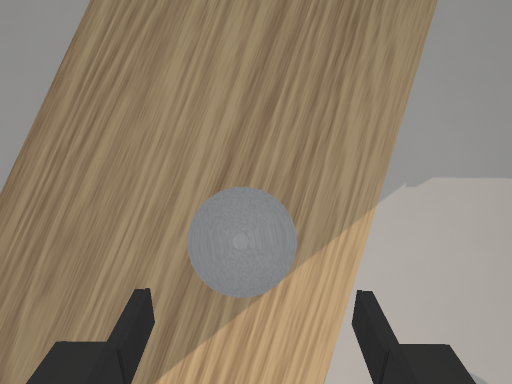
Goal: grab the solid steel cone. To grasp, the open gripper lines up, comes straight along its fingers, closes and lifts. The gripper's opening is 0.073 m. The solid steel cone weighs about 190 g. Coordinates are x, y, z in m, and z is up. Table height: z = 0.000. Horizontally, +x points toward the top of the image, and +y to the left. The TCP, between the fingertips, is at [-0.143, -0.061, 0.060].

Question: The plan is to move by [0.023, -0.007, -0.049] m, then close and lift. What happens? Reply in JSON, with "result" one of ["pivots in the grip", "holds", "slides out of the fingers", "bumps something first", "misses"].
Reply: {"result": "slides out of the fingers"}
